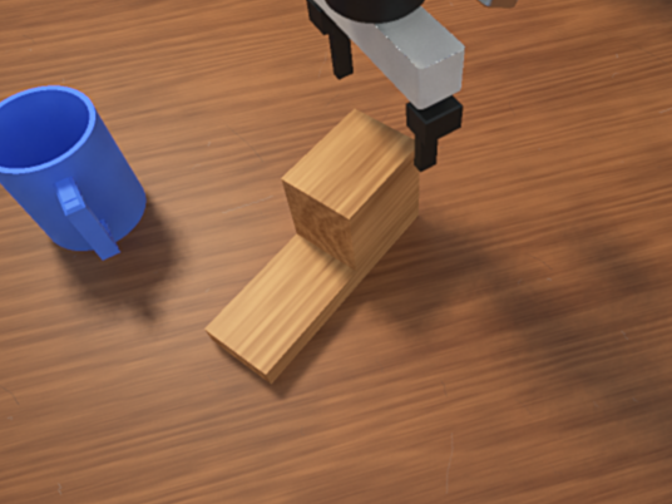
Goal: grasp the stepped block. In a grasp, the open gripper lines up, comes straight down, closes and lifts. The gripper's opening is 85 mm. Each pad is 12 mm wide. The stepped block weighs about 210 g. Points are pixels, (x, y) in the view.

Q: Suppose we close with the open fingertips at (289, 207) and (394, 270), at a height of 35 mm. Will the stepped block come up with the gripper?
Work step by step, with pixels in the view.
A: Way in: clear.
The fingers overlap it by 39 mm from their tips.
Width at the pads: 51 mm
Once gripped, the pads press on it head-on.
Weight: about 210 g
Center of mass: (341, 220), 16 mm horizontally from the middle of where it's gripped
The pads can hold that.
Answer: Yes.
